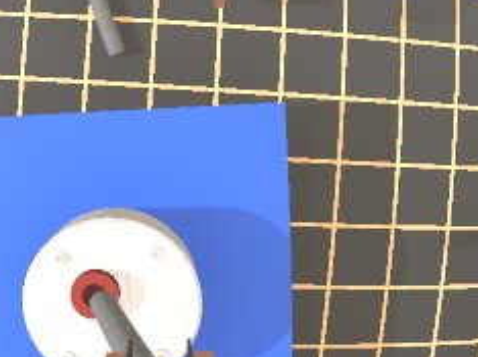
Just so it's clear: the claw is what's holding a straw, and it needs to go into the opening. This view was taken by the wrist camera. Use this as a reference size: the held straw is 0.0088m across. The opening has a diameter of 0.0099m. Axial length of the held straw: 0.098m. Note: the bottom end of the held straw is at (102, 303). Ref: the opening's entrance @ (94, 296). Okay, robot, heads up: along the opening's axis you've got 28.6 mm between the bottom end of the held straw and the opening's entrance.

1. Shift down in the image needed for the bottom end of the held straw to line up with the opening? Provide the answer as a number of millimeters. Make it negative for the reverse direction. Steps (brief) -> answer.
Leading end at (102, 303), opening at (94, 296)
Gap along the axis ≈ 28.6 mm
Pushed straight in, it lands at (108, 283)
Its miss has a component of 12.9 px up in the image
Scale that way ≈ 2.5 px/mm
Offset = 12.9 / 2.5 = 5.2 mm
Answer: 5.2

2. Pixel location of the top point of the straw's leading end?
(102, 290)

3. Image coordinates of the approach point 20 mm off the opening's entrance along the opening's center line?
(89, 310)

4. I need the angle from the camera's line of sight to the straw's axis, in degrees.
17°

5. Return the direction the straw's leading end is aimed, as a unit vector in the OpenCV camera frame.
[-0.23, 0.04, 0.97]

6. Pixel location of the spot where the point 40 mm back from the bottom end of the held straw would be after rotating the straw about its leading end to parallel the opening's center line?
(90, 340)

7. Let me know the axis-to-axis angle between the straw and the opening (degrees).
13°
